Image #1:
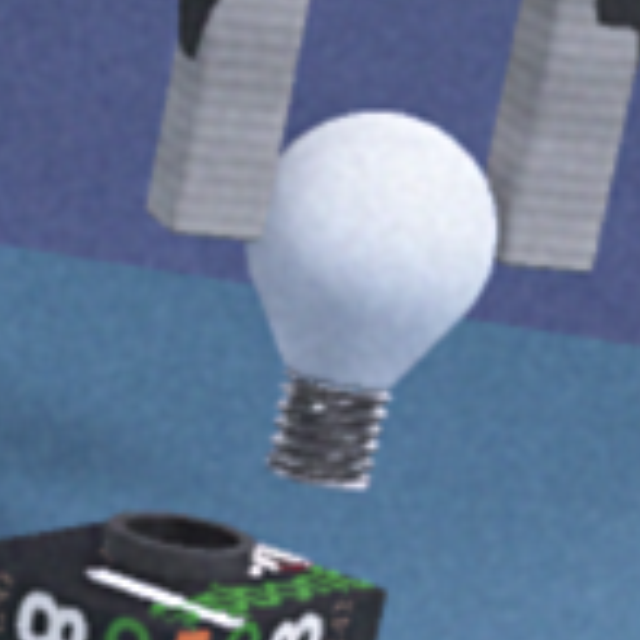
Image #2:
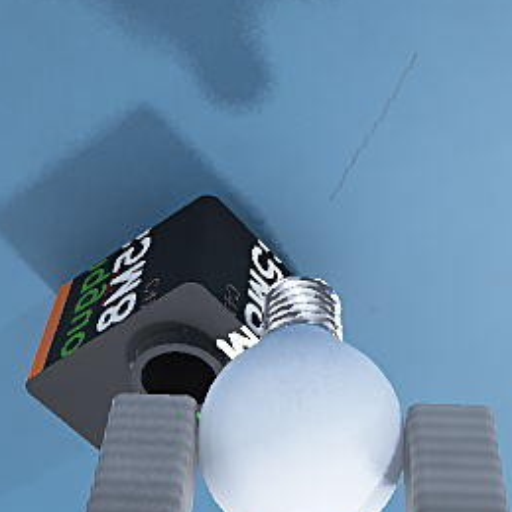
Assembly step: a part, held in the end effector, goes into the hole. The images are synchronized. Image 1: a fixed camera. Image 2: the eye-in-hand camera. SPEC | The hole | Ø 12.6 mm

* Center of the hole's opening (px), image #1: (182, 532)
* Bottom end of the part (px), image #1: (315, 478)
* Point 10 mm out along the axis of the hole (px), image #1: (200, 443)
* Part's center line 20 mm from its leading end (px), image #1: (355, 302)
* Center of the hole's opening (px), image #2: (179, 380)
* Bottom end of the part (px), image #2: (300, 304)
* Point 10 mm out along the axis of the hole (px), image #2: (170, 426)
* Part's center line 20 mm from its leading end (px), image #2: (301, 396)
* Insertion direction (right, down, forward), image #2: [0.04, -0.54, 0.84]
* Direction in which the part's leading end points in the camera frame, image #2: [0.01, -0.51, 0.86]
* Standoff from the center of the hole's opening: 2.5 mm
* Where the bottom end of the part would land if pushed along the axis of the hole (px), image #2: (301, 293)
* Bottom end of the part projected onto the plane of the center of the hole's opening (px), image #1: (311, 499)
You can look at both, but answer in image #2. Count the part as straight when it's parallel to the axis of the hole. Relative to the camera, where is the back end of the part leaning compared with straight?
Toward the camera
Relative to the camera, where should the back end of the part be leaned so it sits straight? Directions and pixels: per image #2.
Away from the camera
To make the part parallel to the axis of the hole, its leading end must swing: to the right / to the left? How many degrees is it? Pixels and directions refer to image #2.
2 deg right
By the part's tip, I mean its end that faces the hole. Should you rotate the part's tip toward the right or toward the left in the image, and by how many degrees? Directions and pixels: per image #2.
Toward the right, 2°
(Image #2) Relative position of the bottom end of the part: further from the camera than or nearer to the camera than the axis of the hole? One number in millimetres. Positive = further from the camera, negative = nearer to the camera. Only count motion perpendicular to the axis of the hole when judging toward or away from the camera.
-21.1
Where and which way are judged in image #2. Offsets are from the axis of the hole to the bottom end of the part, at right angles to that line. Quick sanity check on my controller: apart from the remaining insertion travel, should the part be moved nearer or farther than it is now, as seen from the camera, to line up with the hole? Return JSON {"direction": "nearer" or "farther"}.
{"direction": "farther"}
